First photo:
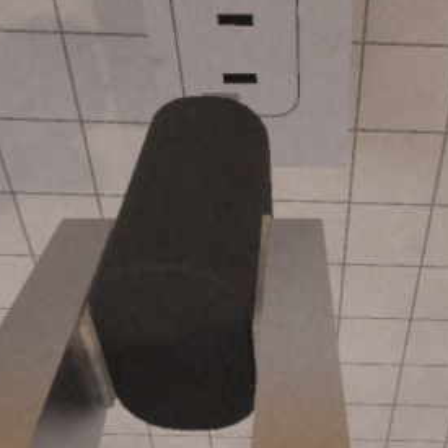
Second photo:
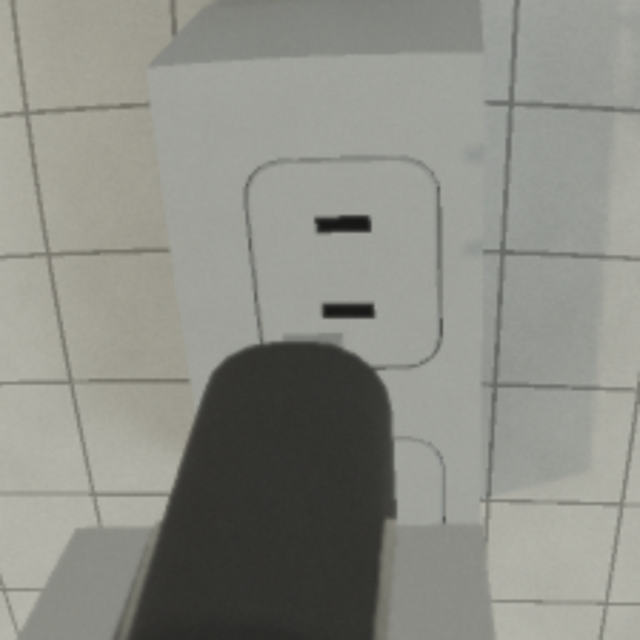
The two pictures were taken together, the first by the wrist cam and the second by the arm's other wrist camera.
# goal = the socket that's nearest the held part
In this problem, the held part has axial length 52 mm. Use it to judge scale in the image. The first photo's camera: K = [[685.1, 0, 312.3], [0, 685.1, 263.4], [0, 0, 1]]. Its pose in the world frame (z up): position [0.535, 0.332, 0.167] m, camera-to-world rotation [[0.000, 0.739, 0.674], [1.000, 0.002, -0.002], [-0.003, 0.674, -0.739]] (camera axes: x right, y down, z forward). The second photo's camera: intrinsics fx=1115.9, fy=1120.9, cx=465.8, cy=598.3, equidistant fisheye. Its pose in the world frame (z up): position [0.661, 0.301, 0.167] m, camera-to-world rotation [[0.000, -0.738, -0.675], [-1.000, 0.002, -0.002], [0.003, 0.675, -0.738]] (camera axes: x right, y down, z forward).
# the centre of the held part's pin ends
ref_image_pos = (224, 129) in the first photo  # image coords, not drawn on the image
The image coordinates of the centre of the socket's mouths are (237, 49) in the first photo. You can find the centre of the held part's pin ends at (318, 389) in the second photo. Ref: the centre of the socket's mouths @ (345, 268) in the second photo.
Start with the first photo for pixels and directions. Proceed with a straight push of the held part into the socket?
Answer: Yes. It's lined up and straight, so slide it straight in.
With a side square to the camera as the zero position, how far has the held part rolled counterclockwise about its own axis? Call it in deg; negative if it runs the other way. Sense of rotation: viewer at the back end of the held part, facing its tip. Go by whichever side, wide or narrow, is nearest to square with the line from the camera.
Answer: 14.6
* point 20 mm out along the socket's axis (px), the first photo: (228, 98)
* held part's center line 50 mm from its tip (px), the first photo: (180, 350)
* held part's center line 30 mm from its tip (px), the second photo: (286, 571)
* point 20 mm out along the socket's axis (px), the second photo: (330, 342)
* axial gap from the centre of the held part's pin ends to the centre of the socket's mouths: 30.6 mm
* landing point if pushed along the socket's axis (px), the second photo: (343, 267)
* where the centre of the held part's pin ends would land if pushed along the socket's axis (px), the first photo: (239, 50)
